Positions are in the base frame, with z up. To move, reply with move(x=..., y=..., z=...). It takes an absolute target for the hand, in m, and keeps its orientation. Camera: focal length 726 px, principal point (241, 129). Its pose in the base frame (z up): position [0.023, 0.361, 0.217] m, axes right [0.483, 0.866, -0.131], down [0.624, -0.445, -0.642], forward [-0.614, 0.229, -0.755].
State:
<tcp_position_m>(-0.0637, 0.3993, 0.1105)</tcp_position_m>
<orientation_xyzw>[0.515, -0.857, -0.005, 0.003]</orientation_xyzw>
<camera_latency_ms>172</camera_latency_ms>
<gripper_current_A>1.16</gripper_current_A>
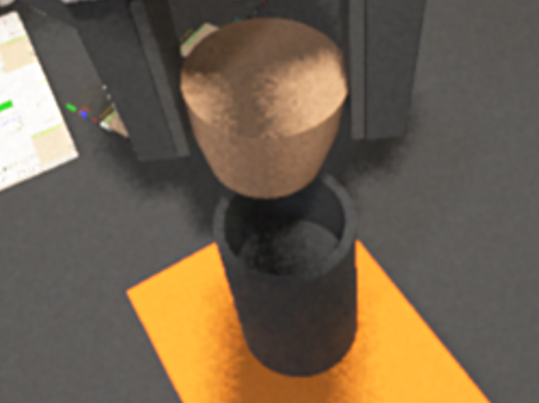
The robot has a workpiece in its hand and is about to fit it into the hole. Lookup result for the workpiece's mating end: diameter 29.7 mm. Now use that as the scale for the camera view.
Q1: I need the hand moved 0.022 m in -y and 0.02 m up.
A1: move(x=-0.0637, y=0.3773, z=0.1305)

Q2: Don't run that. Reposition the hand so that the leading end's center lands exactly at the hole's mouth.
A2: move(x=-0.0652, y=0.4015, z=0.0795)
